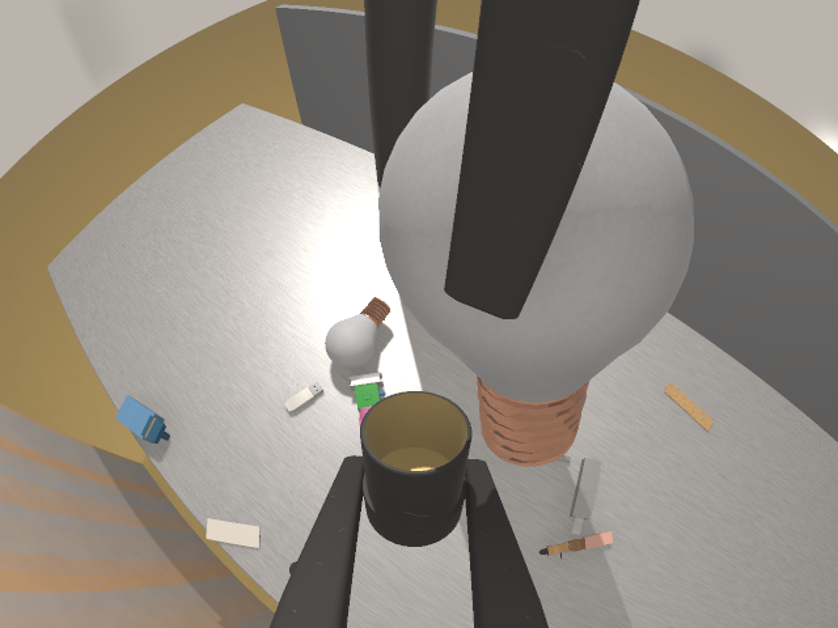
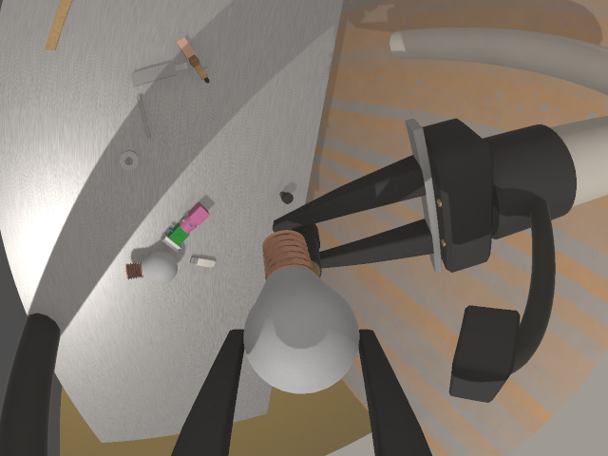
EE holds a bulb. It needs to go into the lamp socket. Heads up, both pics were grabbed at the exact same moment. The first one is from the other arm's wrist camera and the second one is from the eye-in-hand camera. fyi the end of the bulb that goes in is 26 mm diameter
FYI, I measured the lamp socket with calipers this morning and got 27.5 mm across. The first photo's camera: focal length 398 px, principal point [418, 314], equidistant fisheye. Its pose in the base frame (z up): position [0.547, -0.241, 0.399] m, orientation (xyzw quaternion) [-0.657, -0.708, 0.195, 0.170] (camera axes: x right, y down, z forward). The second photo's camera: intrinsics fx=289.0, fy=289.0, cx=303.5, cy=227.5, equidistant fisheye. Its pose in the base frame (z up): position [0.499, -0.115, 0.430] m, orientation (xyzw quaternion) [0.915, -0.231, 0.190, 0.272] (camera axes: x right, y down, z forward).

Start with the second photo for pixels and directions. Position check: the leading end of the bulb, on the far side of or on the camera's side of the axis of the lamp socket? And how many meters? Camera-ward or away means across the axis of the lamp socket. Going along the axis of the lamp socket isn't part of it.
camera's side, 0.028 m

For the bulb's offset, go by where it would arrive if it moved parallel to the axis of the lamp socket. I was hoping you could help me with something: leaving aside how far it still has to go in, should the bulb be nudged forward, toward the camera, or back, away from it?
back

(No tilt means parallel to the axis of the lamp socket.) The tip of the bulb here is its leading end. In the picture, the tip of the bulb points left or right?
left

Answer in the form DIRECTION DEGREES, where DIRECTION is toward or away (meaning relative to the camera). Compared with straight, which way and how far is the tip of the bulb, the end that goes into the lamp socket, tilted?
toward 8

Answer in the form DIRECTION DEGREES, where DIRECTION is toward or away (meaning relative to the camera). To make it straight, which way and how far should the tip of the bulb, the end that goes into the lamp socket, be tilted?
away 8
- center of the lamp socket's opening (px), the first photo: [416, 428]
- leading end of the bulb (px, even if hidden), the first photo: [529, 426]
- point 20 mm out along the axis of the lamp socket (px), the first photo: [417, 373]
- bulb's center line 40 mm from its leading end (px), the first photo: [536, 302]
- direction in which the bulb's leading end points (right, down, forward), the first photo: [0.16, 0.79, 0.60]
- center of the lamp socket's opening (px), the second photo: [298, 273]
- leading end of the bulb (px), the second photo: [283, 244]
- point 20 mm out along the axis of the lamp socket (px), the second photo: [300, 297]
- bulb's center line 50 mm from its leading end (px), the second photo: [298, 322]
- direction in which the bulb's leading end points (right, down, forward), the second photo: [-0.18, -0.70, 0.69]
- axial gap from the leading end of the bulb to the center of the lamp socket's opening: 0.004 m
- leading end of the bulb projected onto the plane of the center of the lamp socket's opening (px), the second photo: [283, 240]
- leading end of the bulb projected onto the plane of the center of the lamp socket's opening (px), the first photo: [526, 436]

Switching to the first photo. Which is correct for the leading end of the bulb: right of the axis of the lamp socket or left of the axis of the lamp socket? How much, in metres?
right, 0.029 m

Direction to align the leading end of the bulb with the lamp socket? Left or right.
left
